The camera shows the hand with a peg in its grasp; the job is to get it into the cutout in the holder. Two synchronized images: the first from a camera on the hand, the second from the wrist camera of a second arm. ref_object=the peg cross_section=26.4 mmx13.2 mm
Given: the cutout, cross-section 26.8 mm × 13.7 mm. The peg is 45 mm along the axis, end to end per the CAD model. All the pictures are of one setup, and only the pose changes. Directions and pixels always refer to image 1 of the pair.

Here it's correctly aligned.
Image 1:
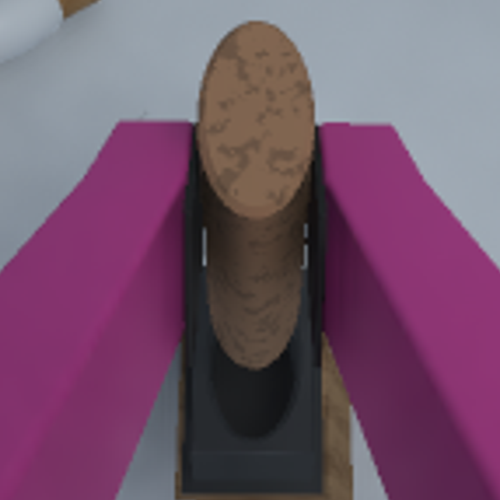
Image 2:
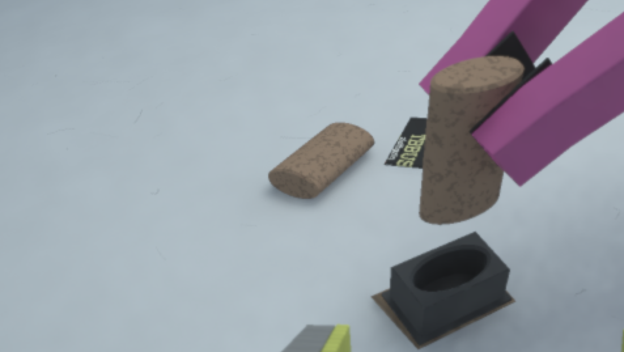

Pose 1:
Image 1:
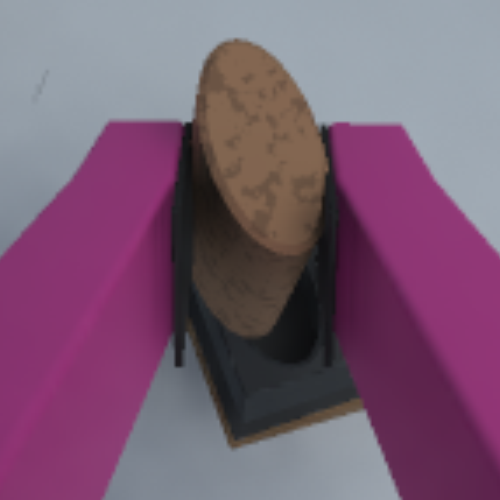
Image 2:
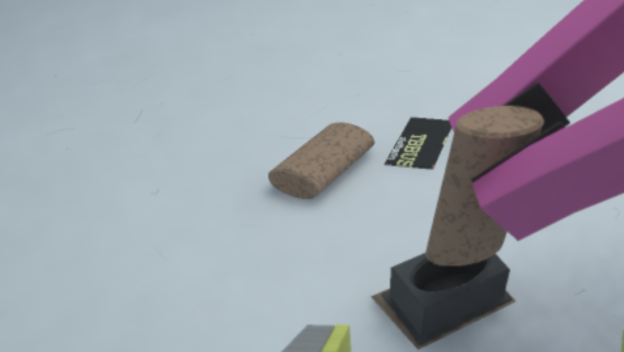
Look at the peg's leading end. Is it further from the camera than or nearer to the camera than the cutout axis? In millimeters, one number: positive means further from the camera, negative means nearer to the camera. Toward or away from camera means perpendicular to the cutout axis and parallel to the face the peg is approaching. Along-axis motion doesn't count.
-1.7

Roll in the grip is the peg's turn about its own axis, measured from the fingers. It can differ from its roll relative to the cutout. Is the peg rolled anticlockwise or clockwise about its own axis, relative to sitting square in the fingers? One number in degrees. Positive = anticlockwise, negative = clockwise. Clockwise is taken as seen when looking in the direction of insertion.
18

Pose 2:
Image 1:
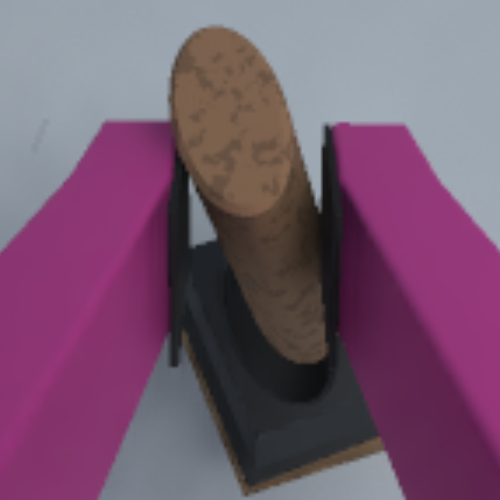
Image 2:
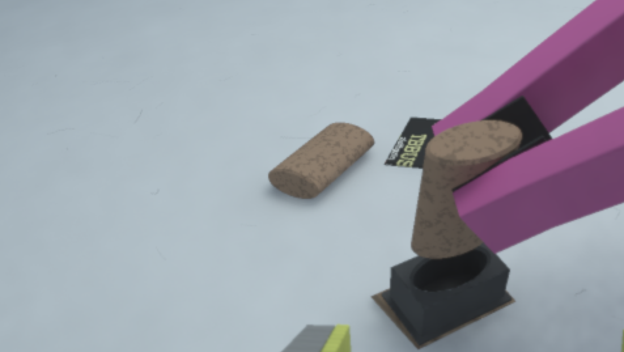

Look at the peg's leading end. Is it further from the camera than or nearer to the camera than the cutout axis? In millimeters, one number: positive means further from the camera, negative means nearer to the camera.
0.7

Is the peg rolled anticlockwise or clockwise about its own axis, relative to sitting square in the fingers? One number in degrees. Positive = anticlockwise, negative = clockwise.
14

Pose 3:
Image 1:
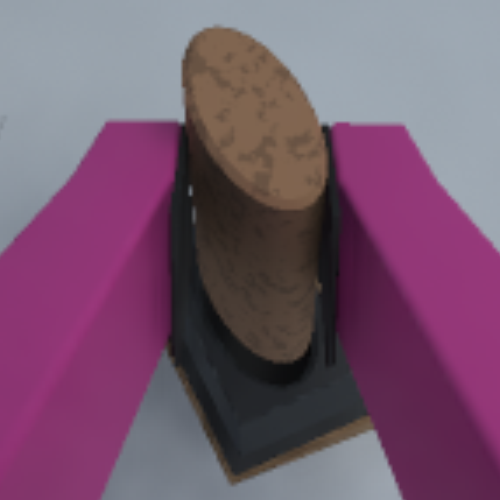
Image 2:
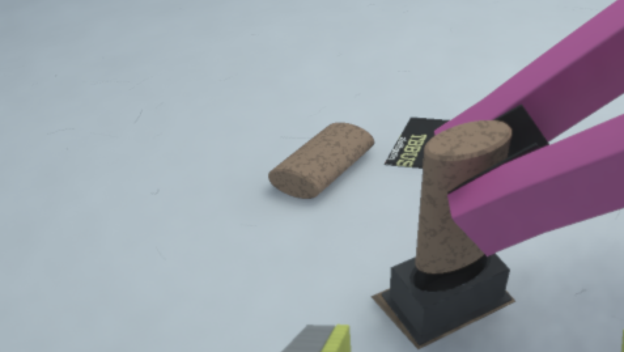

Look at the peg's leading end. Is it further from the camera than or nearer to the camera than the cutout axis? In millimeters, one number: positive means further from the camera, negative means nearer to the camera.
-0.1

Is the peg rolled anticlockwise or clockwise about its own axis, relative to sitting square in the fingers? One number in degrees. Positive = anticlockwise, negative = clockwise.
26

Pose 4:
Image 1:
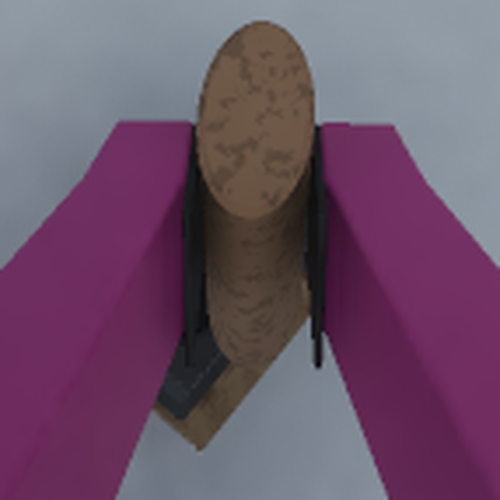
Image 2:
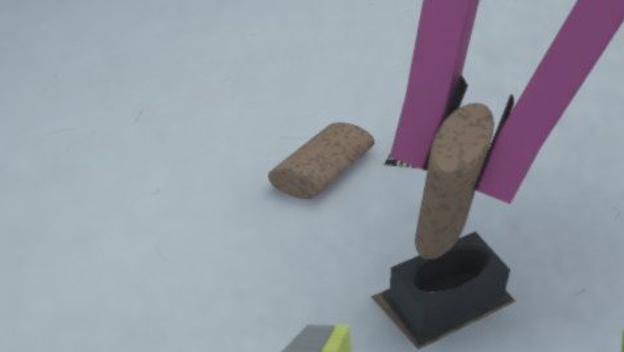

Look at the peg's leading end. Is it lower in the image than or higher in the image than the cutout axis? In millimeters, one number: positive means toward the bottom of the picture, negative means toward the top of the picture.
5.0

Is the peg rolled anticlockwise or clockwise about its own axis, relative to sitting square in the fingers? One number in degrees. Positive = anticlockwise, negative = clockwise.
-4

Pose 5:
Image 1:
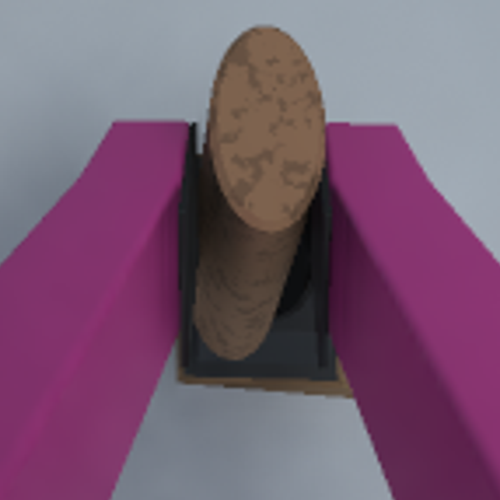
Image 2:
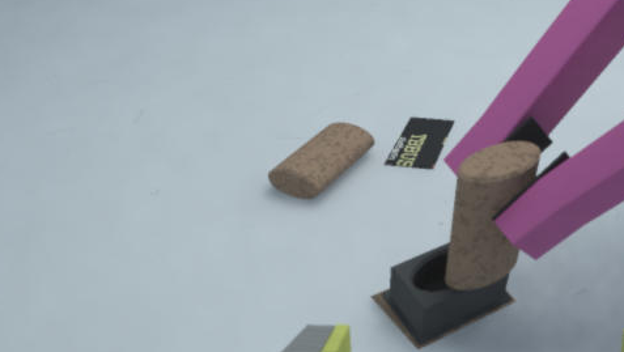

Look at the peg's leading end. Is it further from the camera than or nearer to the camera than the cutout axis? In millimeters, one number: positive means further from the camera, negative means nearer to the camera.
-8.8

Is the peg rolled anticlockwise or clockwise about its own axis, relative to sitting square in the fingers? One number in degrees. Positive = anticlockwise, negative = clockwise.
1
